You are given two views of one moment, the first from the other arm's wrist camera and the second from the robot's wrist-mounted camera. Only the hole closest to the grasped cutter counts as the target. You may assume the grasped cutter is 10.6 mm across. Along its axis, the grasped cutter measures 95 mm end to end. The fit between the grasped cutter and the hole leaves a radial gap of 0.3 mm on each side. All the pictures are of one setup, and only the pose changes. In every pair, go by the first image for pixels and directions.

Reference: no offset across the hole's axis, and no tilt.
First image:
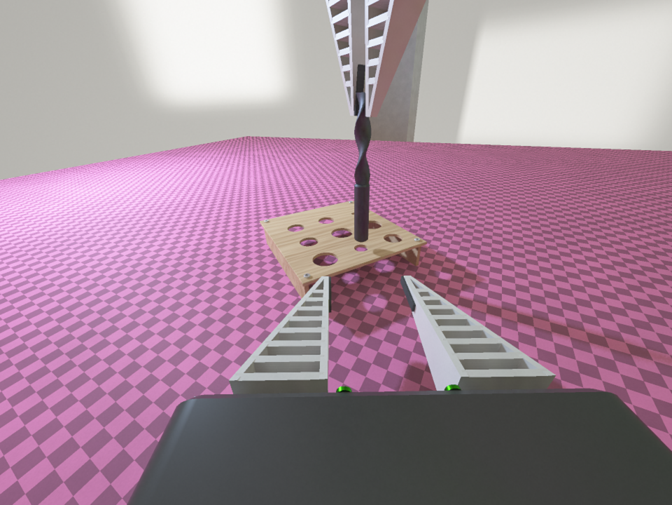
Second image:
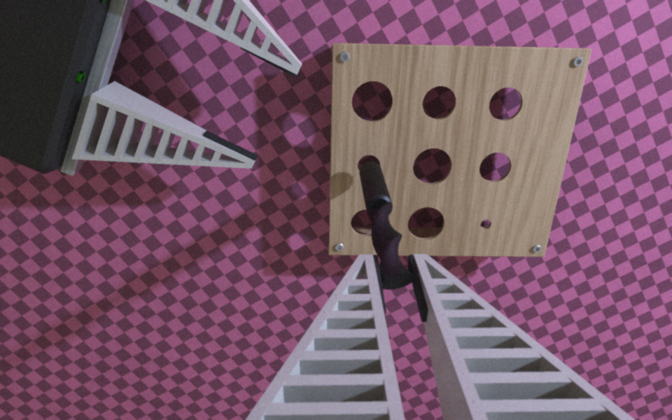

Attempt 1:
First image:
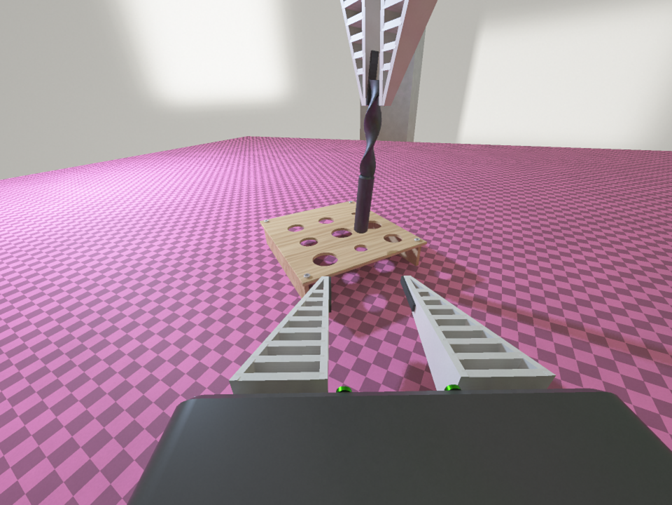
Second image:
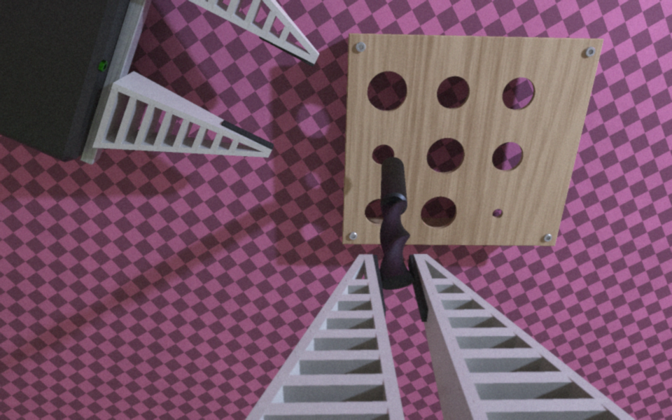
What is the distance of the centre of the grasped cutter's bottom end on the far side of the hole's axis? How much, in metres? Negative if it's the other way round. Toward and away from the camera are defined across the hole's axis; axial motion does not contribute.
+0.0032
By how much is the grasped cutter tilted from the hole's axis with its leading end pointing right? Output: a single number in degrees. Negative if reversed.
-4.9
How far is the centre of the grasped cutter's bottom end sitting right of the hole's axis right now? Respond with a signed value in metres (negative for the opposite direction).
-0.0006
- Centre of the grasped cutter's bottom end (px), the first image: (360, 230)
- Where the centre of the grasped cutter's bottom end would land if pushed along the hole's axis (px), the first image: (360, 245)
